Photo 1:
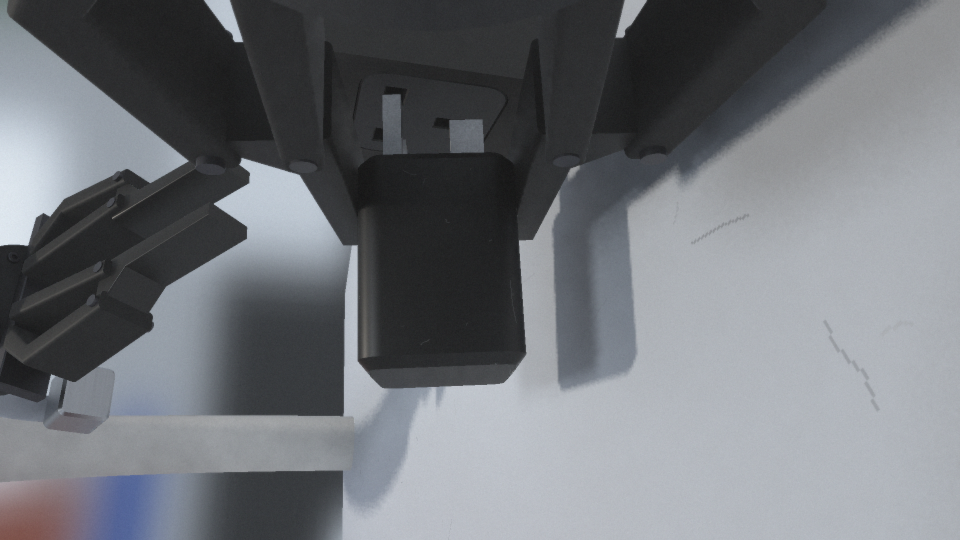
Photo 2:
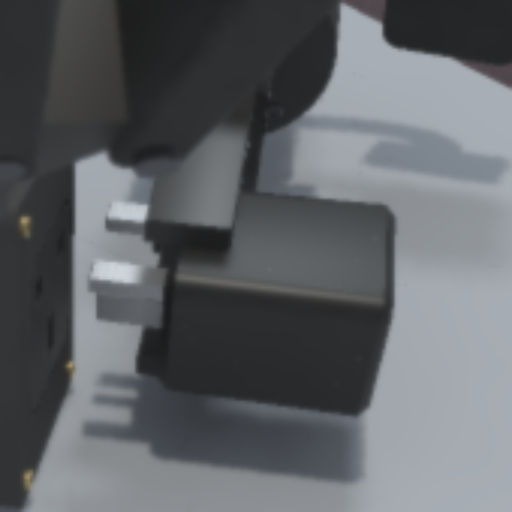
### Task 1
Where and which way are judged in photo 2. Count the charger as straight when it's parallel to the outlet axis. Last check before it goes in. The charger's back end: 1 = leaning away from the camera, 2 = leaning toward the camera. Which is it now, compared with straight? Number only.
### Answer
1
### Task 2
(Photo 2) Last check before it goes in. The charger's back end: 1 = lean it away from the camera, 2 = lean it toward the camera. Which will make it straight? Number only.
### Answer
2
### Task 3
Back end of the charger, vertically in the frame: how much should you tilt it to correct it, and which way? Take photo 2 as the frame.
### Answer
2°, up
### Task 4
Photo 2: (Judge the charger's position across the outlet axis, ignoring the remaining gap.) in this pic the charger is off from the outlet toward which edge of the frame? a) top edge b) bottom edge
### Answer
a
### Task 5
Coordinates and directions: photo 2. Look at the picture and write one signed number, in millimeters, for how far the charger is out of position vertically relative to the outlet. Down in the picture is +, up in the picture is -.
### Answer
-7 mm
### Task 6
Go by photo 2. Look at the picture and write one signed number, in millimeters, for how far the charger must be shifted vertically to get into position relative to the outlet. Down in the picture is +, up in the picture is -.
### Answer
+7 mm
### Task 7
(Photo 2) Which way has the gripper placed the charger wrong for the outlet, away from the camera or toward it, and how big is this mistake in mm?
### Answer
Away from the camera, 13 mm.
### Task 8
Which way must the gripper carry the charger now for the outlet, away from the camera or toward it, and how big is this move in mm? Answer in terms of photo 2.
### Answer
Toward the camera, 13 mm.
